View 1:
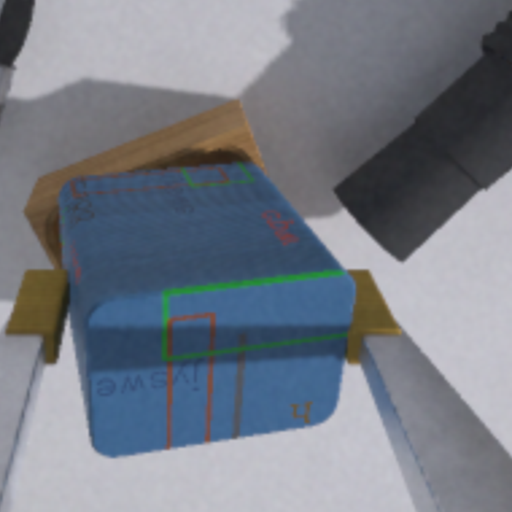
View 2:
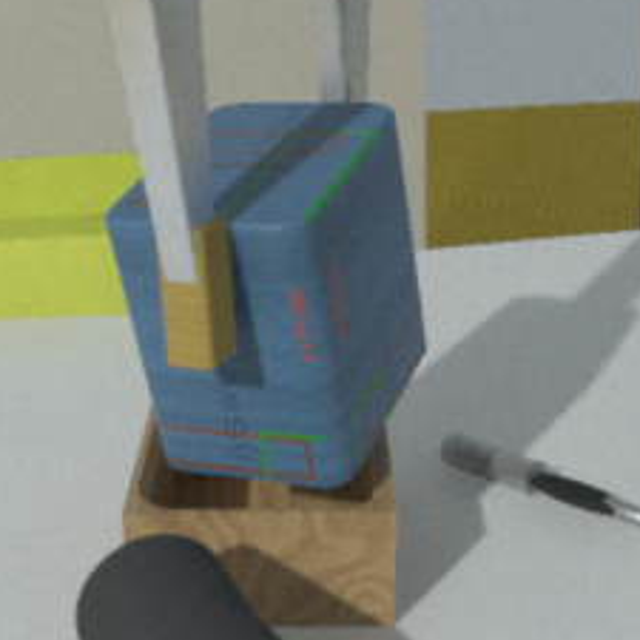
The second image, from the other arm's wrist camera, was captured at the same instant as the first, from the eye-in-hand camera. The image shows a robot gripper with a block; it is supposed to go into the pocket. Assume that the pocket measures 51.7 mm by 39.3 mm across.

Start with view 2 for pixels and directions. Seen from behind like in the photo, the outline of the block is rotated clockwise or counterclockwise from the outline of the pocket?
clockwise
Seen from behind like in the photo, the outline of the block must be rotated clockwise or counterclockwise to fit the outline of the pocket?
counterclockwise
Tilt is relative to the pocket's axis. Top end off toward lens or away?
toward
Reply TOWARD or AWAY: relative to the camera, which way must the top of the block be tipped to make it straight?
AWAY
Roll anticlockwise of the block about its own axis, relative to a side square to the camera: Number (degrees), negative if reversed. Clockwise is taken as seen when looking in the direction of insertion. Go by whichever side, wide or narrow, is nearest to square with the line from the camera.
-28
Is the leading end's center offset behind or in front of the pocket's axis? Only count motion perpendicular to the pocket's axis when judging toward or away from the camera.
In front
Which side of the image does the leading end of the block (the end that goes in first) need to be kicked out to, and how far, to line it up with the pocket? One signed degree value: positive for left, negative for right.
8°
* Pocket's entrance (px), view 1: (168, 248)
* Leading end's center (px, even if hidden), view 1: (163, 237)
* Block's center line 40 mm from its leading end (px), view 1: (208, 338)
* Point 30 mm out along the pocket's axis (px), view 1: (168, 312)
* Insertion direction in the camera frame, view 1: [0.01, -0.42, 0.91]
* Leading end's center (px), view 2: (301, 402)
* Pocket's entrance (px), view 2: (263, 441)
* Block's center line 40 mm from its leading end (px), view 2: (264, 206)
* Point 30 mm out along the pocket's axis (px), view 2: (257, 288)
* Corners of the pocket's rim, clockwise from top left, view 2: (171, 392), (363, 389), (374, 502), (144, 504)
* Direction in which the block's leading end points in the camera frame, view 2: [0.22, 0.76, 0.61]
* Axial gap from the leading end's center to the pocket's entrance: 0.0085 m
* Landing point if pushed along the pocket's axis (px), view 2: (302, 445)
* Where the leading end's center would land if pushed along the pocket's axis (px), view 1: (163, 222)
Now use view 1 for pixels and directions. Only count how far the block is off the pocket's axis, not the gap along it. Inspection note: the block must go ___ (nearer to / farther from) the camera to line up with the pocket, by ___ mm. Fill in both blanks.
Farther from, 7.3 mm
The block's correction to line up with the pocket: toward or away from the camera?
Away
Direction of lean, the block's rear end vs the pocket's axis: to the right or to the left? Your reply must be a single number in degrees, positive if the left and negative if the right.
-13
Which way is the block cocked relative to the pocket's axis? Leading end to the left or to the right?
Left
